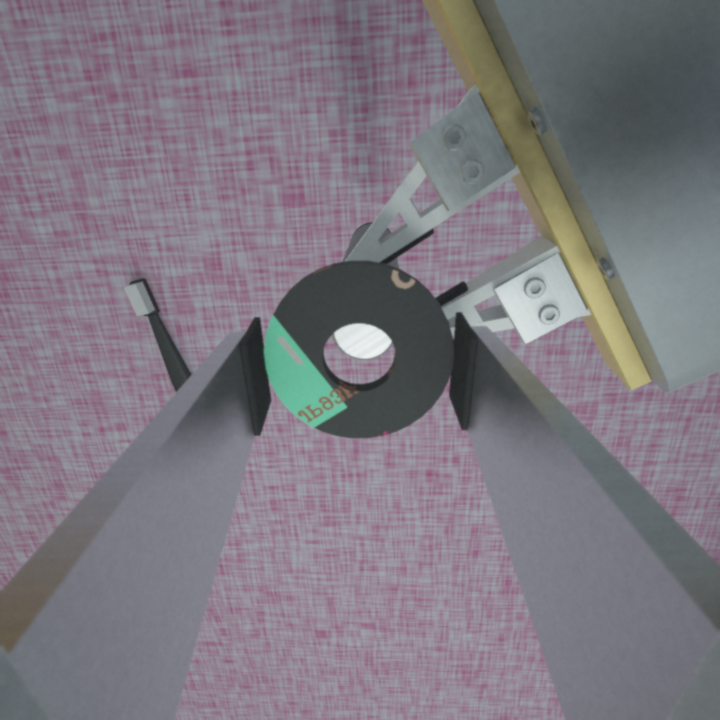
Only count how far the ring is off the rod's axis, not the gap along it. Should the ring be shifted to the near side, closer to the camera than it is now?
Yes
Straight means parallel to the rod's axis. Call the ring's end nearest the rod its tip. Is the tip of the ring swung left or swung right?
It's swung left.
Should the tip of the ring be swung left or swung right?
It should be swung right.
